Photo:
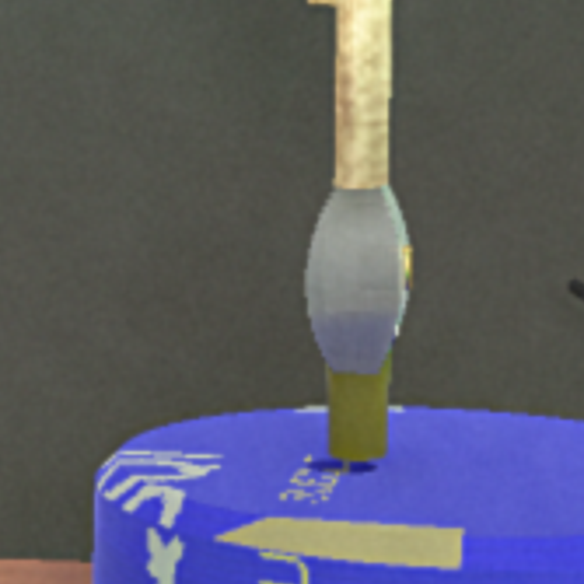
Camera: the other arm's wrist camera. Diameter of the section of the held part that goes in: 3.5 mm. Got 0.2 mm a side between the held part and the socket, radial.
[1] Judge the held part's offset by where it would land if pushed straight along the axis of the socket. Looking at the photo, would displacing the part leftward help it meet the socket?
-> Yes
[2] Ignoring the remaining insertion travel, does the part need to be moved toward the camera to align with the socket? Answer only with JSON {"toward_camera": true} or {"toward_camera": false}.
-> {"toward_camera": true}
